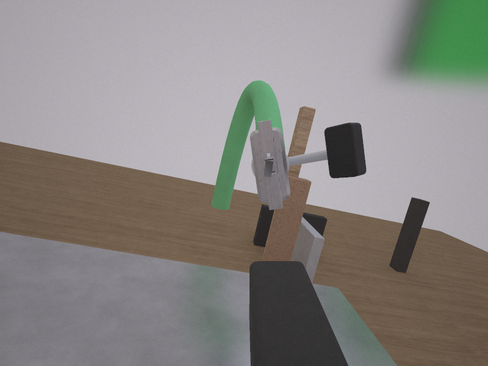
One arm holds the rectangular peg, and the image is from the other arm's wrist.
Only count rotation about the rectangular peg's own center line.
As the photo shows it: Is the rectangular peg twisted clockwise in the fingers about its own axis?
yes

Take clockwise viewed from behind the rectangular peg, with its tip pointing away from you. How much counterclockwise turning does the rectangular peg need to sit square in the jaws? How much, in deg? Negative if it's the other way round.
-16

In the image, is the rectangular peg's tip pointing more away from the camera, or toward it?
toward

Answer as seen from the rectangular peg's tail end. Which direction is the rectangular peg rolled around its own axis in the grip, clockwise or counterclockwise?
counterclockwise
